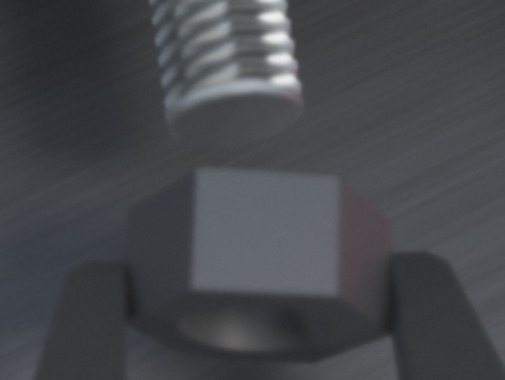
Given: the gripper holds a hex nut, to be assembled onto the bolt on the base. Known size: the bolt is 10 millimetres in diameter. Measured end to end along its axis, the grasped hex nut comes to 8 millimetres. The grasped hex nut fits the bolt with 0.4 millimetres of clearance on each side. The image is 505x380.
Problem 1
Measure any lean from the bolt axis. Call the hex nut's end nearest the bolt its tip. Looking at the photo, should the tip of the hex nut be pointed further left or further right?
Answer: It should be pointed further left.
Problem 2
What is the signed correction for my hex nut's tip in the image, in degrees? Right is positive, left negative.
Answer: -10.4°
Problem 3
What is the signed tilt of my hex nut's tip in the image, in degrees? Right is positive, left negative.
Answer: 10.4°
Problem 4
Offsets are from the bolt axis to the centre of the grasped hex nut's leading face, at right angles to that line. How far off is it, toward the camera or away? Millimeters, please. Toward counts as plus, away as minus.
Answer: -2 mm
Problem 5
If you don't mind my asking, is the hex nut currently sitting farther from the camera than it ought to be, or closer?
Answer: farther
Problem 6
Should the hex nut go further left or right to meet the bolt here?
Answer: left
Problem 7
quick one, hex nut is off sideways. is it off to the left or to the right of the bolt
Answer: to the right
